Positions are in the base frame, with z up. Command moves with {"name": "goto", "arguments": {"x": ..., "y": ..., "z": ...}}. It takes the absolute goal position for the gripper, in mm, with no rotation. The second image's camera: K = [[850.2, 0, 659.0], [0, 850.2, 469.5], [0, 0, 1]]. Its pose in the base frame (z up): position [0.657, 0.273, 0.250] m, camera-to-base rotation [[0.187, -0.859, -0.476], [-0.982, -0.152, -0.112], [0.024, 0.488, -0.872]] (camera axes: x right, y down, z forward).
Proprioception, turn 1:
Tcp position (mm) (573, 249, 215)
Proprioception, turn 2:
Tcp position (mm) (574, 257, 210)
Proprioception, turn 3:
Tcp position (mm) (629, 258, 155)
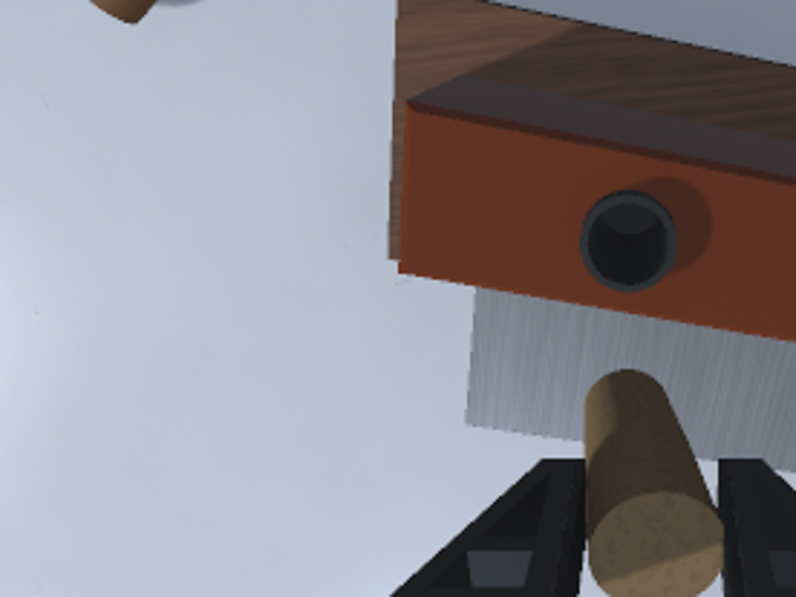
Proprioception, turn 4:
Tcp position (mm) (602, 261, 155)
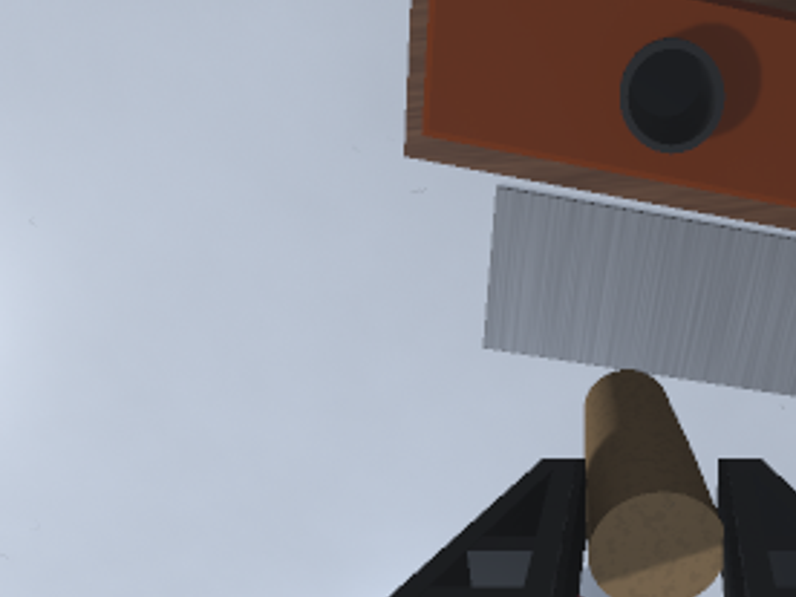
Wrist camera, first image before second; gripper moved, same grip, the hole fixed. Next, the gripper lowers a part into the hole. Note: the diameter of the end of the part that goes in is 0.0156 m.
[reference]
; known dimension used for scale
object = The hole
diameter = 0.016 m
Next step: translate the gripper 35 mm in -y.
{"name": "goto", "arguments": {"x": 602, "y": 226, "z": 155}}

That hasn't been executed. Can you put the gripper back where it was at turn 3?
{"name": "goto", "arguments": {"x": 629, "y": 258, "z": 155}}
